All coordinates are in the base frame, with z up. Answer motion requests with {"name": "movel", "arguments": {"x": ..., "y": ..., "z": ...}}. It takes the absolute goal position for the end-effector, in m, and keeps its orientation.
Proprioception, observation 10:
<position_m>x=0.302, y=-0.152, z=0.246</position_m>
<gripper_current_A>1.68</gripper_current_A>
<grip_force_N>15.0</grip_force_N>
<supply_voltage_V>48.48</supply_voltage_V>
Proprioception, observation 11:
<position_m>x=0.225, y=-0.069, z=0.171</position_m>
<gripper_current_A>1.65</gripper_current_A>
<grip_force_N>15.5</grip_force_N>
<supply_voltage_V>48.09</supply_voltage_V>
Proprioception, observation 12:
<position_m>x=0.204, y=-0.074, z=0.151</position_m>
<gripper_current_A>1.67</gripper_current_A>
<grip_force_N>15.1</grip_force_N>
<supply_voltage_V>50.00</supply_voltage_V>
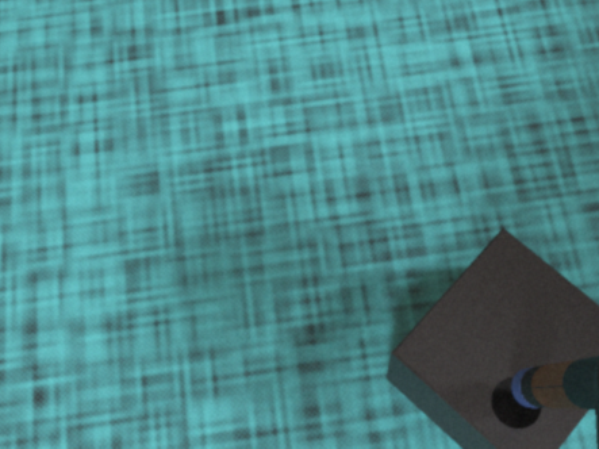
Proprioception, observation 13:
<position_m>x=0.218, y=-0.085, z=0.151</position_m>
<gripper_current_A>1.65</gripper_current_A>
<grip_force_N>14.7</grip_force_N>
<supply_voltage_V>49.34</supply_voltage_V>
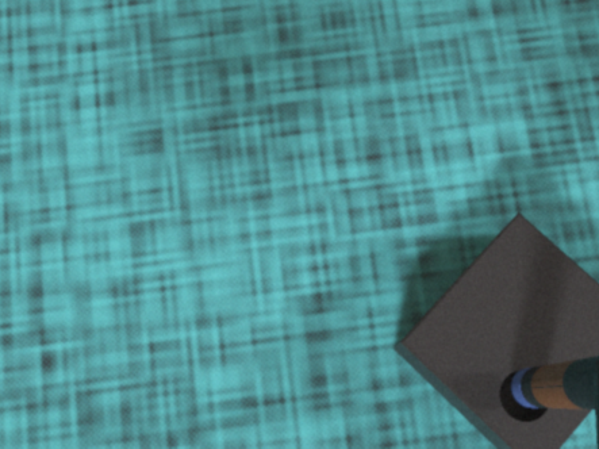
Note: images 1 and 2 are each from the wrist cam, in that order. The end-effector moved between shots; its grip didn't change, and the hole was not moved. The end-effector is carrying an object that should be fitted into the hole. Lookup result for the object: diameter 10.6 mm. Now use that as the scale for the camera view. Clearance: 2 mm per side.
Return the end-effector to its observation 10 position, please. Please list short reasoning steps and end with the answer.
Now at x=0.218, y=-0.085, z=0.151
Move by x=0.084, y=-0.067, z=0.095
x: 0.218 + 0.084 = 0.302
y: -0.085 - 0.067 = -0.152
z: 0.151 + 0.095 = 0.246
Final answer: {"name": "movel", "arguments": {"x": 0.302, "y": -0.152, "z": 0.246}}
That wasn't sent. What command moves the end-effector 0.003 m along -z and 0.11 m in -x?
{"name": "movel", "arguments": {"x": 0.108, "y": -0.085, "z": 0.148}}
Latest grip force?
14.7 N
